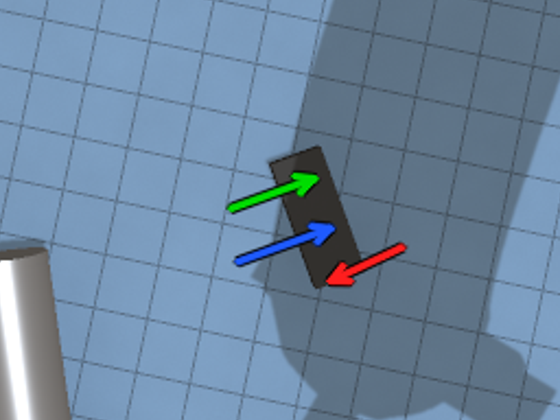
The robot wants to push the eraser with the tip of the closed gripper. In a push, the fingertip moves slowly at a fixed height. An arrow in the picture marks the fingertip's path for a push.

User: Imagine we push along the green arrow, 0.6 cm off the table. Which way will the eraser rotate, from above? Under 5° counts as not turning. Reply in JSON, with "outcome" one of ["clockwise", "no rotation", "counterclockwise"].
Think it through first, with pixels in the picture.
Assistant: The push goes from (231, 208) to (314, 178).
In the picture, it goes mostly right.
The center of mass is at (316, 216).
The push's line passes above the center of mass.
Pushing right, above the center of mass, turns it clockwise.
Answer: {"outcome": "clockwise"}
